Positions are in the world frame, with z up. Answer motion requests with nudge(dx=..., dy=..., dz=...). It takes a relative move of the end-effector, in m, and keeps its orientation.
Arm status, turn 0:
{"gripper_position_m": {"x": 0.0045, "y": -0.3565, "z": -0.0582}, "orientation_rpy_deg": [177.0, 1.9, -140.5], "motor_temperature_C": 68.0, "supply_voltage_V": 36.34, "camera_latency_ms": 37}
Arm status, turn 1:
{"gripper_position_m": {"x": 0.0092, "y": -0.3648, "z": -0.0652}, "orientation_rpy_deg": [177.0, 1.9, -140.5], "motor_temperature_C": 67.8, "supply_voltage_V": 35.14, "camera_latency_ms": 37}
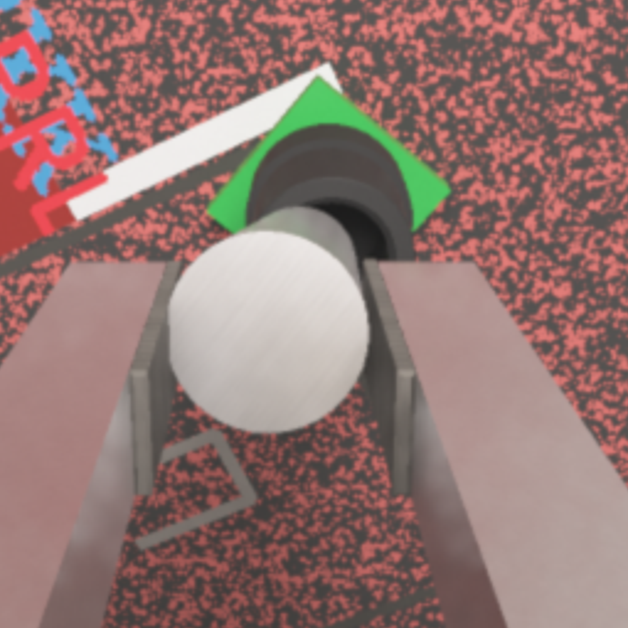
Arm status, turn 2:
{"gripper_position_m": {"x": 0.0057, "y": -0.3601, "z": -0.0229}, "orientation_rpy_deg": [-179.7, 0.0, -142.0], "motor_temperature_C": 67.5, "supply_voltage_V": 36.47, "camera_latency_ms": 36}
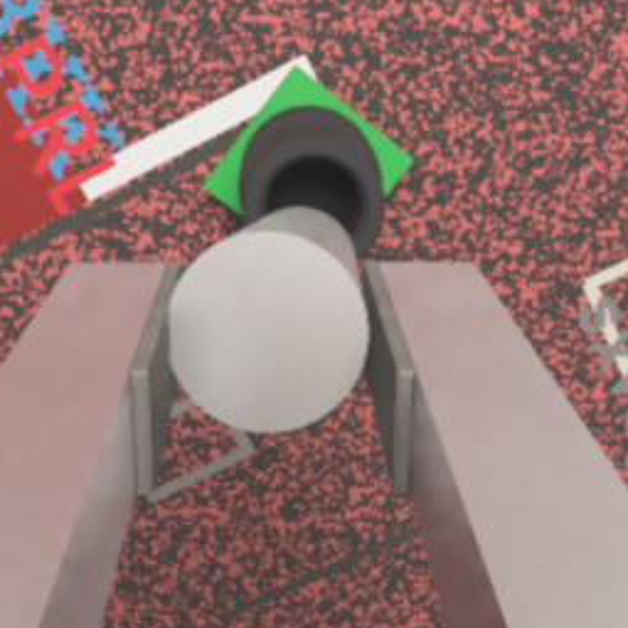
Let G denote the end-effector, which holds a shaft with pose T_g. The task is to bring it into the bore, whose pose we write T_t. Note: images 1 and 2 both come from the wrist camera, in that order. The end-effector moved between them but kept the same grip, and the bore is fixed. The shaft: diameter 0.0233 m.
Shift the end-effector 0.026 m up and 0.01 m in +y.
nudge(dx=0.0000, dy=0.0100, dz=0.0260)
